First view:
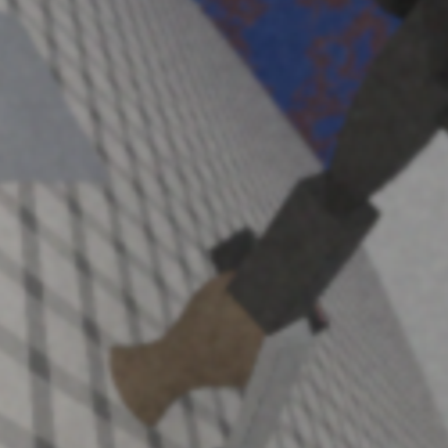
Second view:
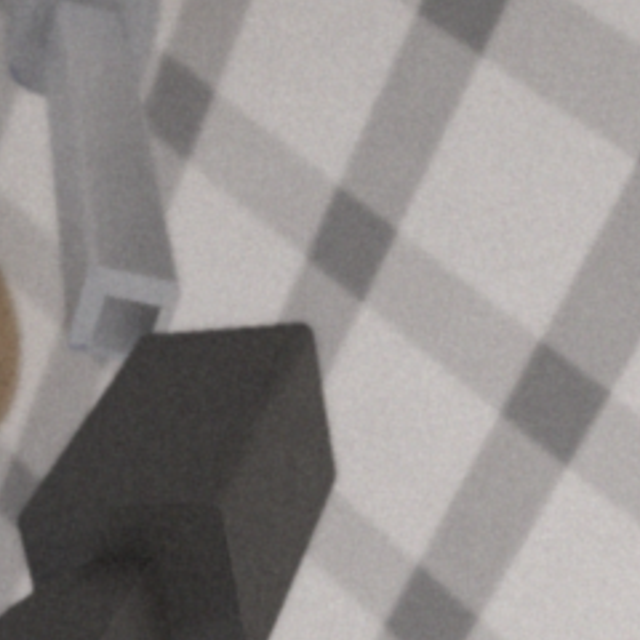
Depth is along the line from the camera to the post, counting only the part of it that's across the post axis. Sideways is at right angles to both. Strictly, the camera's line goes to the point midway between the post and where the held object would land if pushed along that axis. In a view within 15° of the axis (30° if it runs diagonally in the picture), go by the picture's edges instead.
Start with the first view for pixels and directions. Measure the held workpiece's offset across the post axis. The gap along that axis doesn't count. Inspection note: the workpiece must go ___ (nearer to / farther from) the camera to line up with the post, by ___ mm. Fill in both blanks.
Farther from, 3.7 mm
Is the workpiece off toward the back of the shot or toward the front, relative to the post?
Toward the front
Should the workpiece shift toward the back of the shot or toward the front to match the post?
Toward the back
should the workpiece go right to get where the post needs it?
yes
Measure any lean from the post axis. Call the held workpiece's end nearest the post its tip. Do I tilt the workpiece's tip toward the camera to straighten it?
No.
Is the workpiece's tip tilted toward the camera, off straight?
Yes.
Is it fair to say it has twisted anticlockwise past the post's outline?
Yes
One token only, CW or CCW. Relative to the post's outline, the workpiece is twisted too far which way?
CCW
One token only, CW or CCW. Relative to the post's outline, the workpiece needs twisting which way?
CW
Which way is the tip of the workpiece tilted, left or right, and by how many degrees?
Left, 15 degrees
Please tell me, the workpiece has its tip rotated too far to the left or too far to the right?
Too far to the left.
